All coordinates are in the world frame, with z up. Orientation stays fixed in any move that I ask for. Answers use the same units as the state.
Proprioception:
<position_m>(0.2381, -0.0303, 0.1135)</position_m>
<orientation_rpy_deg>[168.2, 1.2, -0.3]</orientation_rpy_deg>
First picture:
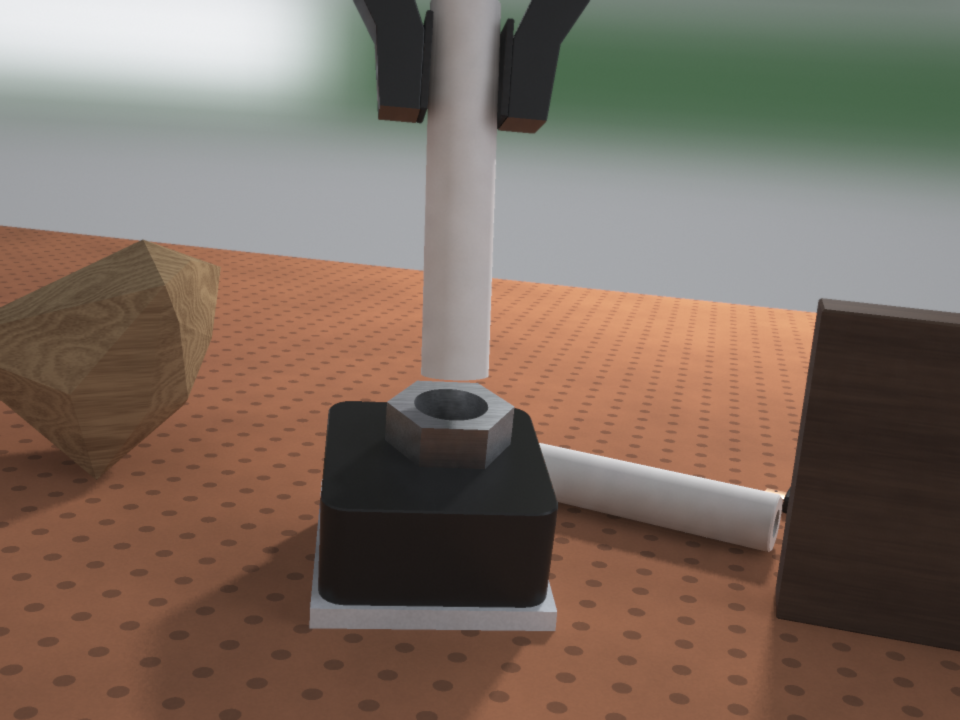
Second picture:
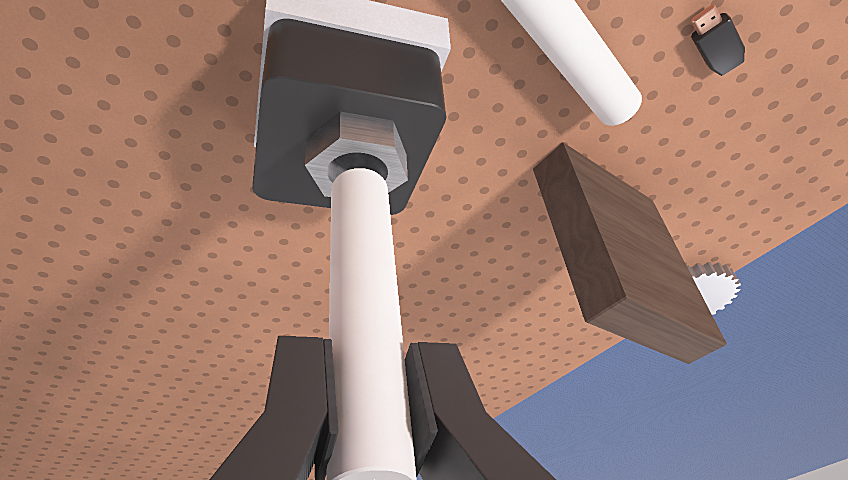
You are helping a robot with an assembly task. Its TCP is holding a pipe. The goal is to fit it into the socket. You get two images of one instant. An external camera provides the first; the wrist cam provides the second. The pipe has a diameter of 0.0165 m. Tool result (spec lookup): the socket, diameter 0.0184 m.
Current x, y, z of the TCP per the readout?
(0.2381, -0.0303, 0.1135)
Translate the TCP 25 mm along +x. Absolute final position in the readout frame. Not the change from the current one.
(0.2631, -0.0303, 0.1135)
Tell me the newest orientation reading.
[168.2, 1.2, -0.3]
